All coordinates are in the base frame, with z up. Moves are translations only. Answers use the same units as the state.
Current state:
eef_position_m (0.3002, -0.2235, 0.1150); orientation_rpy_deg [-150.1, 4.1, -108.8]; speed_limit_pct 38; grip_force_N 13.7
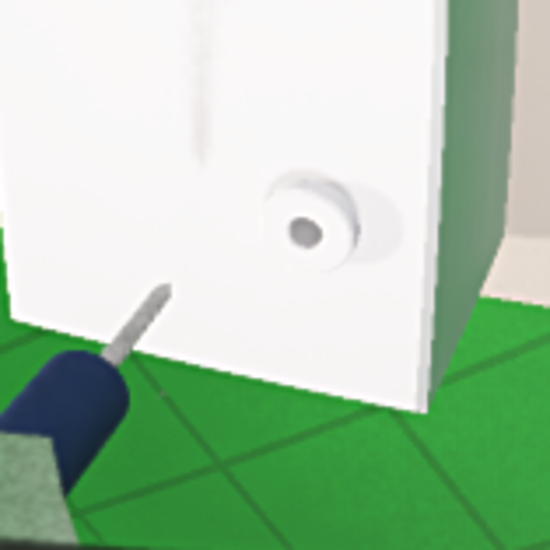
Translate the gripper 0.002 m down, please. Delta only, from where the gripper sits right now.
(0.0000, 0.0000, -0.0020)
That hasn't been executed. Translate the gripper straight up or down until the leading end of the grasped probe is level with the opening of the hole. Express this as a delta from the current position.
(0.0000, 0.0000, -0.0093)
